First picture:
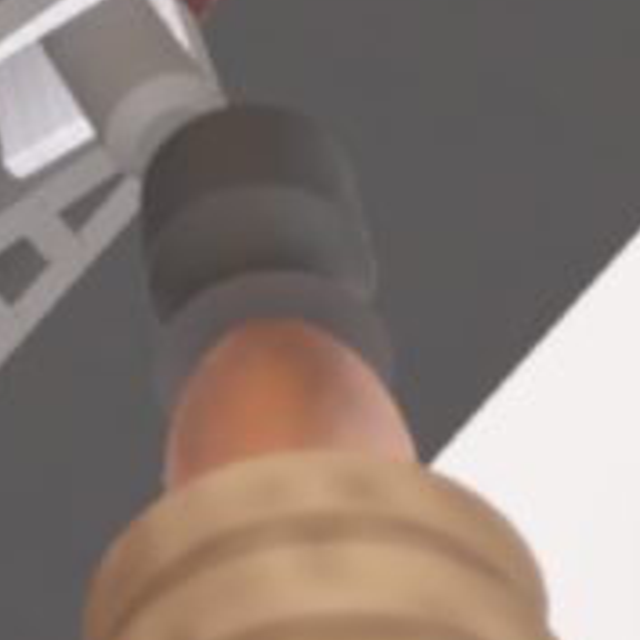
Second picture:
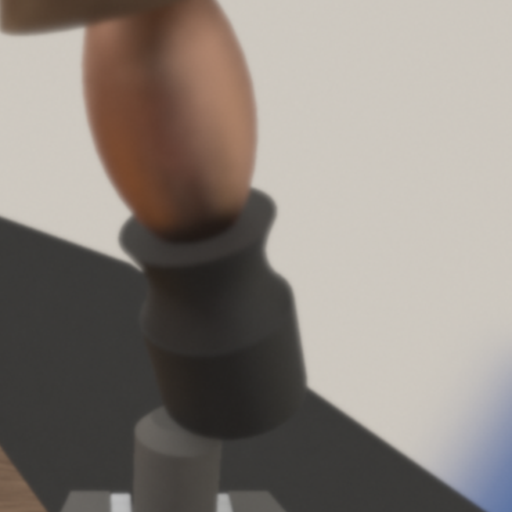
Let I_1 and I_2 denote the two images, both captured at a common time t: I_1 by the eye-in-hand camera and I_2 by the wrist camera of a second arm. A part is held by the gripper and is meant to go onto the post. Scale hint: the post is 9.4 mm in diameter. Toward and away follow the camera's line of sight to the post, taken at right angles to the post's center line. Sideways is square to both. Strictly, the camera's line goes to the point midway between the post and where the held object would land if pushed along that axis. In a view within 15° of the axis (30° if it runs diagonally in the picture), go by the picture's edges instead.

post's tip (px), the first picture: [173, 140]
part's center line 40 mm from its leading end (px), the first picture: [306, 582]
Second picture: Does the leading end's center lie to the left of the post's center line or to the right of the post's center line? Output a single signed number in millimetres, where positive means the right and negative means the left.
5.6
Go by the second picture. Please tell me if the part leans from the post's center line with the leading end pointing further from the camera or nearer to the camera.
further
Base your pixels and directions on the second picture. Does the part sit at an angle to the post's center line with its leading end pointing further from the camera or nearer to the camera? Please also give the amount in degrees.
further, 16.0 deg
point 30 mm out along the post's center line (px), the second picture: [191, 142]
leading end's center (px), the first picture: [246, 195]
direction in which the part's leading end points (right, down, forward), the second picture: [0.28, 0.84, 0.46]
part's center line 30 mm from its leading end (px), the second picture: [176, 138]
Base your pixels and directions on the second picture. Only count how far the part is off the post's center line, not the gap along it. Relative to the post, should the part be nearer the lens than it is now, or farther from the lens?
Nearer
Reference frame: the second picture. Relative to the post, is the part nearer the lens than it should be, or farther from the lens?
Farther
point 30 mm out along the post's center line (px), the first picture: [361, 420]
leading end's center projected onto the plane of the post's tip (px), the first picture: [230, 173]
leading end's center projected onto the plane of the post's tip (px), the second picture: [231, 410]
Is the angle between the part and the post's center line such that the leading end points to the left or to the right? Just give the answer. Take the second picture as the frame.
right
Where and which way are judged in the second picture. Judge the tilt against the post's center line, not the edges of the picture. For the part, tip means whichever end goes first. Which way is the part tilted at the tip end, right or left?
Right
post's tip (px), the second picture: [178, 418]
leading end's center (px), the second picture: [233, 387]
